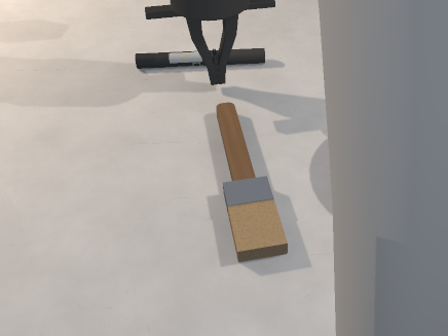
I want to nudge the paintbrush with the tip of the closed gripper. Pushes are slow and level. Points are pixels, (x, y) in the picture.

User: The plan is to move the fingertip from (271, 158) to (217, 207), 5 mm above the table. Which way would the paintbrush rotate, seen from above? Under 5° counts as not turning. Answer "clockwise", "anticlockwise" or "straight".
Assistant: straight
